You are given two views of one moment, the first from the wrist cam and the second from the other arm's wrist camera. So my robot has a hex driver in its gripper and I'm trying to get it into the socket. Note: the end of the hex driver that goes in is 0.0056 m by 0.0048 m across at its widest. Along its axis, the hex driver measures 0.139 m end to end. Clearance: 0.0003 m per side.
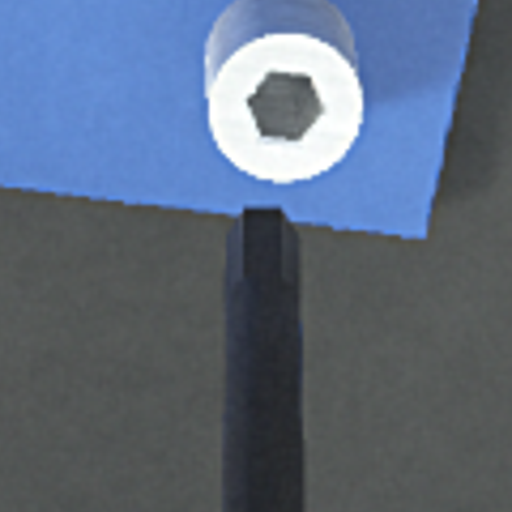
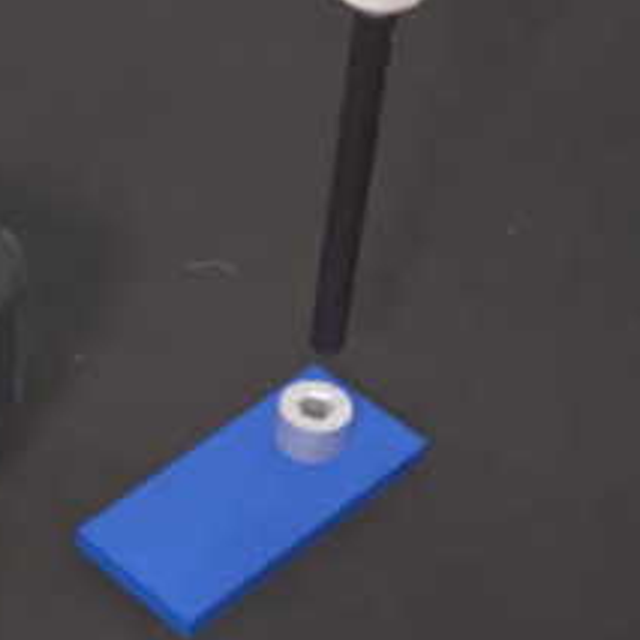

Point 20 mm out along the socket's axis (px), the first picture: (300, 251)
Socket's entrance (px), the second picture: (316, 405)
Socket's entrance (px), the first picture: (285, 109)
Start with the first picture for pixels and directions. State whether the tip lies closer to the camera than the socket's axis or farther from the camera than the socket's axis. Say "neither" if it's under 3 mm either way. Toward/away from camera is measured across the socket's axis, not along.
neither
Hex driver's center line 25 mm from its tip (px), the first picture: (263, 429)
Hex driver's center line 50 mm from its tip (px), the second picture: (364, 92)
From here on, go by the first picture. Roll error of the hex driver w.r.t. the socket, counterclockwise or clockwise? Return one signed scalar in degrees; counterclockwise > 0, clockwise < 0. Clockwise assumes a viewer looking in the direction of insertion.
9
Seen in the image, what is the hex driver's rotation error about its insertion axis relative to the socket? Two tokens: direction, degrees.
anticlockwise 9
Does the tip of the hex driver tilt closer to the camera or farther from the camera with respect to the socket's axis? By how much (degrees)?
Farther, 1°
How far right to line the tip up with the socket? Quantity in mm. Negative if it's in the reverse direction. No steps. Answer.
2.6
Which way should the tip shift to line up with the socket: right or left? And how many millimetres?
Right, 2.6 mm
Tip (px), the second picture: (326, 345)
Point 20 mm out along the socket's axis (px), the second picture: (333, 318)
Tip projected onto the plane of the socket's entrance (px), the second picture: (312, 416)
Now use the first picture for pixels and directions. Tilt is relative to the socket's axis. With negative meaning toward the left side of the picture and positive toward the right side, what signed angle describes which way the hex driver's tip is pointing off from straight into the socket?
+3°
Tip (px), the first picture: (262, 235)
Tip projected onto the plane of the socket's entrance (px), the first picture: (252, 120)
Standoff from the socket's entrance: 16.3 mm
